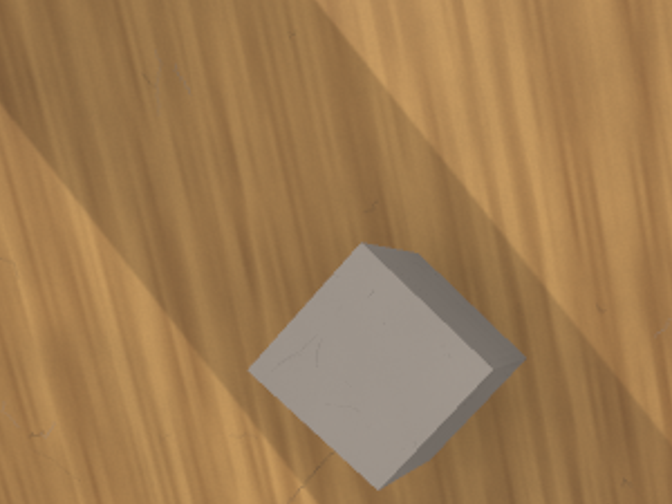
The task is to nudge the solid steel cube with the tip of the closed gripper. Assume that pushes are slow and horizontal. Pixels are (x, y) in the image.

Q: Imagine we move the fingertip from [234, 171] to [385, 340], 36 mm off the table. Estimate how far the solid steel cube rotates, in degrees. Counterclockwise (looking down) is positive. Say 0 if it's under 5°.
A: -20
